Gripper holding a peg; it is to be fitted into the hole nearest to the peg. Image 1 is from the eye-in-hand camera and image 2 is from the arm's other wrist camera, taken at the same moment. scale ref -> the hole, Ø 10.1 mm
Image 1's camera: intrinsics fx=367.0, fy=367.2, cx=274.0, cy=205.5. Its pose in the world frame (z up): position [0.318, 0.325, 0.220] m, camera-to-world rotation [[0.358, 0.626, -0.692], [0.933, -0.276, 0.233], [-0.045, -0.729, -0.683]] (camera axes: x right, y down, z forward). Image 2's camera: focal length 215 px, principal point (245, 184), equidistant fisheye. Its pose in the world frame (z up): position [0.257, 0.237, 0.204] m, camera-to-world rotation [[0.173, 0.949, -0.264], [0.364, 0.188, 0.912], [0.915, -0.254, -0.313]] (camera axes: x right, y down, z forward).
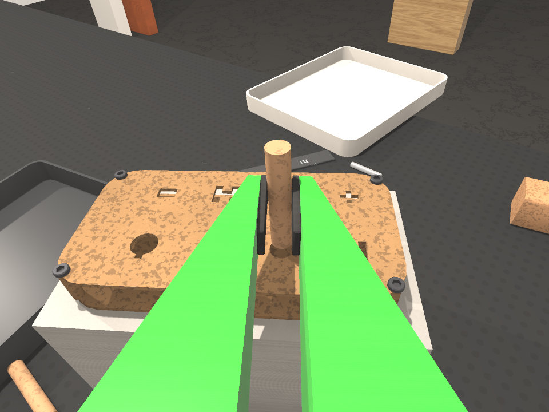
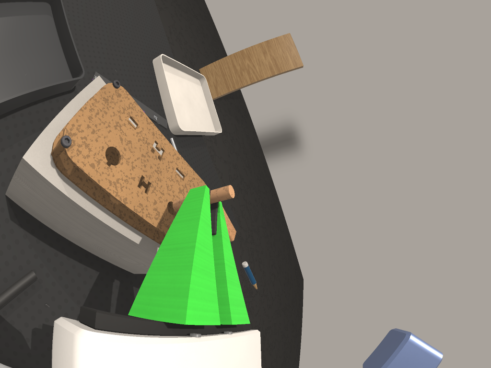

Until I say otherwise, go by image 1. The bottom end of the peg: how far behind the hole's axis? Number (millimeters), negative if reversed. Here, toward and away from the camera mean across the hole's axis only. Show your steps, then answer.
Image 1: tip at (281, 240), hole at (281, 248)
Image 2: tip at (176, 206), hole at (171, 208)
Let g be the gap along the axis, d the offset away from image 1's camera, and s the offset to the right in image 1
s ≈ 0.3 mm
In image 1 it looks 3.2 mm out along the axis: 0.65 g + 0.76 d = 3.2
In image 2 it looks -0.4 mm across the axis (down is positive): -0.82 d + 0.57 s = -0.4
Solving: g = 4.1 mm, d = 0.7 mm
Answer: 0.7
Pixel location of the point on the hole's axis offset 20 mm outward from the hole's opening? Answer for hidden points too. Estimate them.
(280, 214)
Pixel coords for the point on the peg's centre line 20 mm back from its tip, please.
(280, 204)
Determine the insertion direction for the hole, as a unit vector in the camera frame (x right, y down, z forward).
[0.04, 0.73, 0.68]
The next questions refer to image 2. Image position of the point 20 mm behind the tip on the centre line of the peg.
(198, 200)
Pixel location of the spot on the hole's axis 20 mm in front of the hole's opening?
(193, 202)
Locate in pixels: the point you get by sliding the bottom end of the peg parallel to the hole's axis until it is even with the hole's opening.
(172, 207)
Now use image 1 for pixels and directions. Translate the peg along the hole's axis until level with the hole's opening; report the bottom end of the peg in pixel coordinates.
(282, 247)
